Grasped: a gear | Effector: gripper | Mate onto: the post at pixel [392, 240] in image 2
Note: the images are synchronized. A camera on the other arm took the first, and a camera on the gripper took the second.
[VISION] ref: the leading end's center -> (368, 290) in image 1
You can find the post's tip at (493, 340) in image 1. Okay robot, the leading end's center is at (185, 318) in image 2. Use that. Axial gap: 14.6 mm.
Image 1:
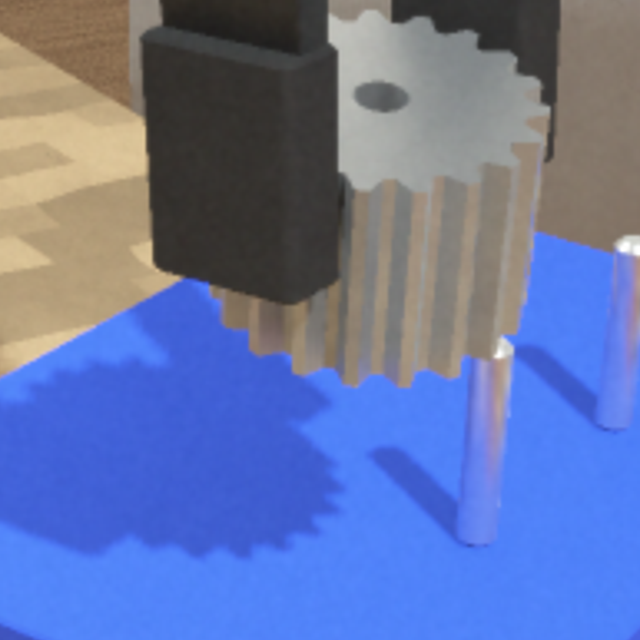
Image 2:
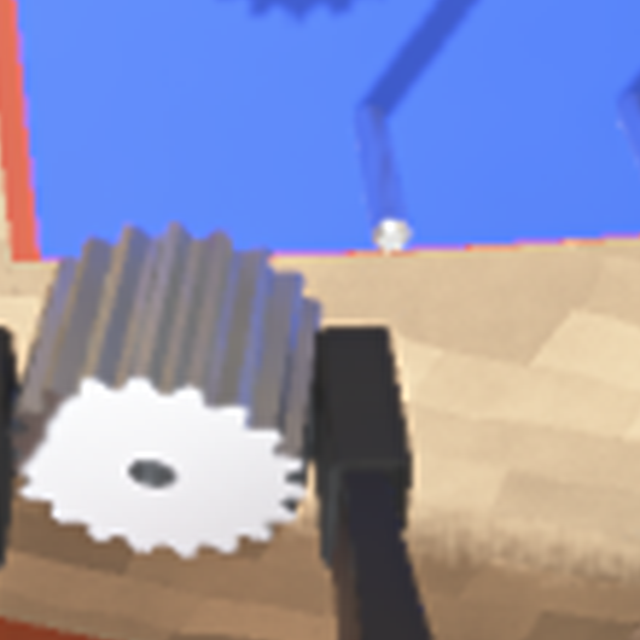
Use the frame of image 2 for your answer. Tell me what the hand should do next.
Tilt the gear's tail end 10 degrees right and 6 degrees closer to the camera, pivoting on its leading end. Move the gear 25 mm right and 4 mm farther from the camera. Then guide it straight on.

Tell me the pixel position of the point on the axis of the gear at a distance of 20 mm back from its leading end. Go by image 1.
(379, 115)

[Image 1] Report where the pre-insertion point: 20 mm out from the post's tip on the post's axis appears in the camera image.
(507, 172)

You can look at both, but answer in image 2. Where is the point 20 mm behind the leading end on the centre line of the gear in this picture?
(155, 458)

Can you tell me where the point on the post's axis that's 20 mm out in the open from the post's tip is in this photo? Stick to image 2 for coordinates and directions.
(412, 353)

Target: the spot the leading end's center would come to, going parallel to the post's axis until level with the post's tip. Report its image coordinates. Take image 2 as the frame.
(184, 237)

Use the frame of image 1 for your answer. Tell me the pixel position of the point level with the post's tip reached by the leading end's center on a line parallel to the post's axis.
(362, 418)
